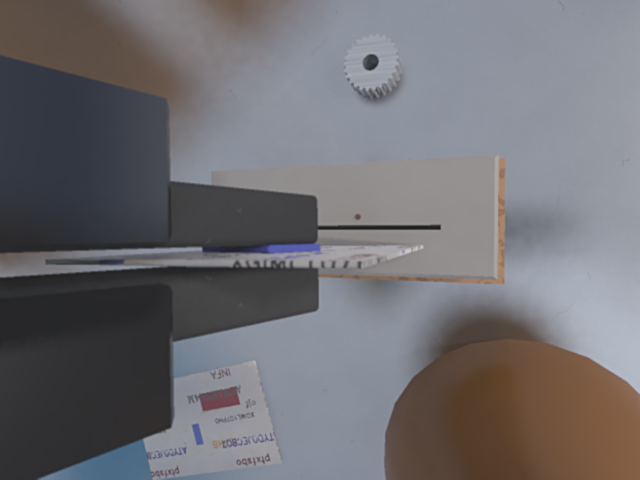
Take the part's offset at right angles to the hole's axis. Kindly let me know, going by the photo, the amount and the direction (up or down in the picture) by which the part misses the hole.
Down, 7 mm

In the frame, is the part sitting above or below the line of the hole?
Below

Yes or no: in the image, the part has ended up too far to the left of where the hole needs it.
Yes

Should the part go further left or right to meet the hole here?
right
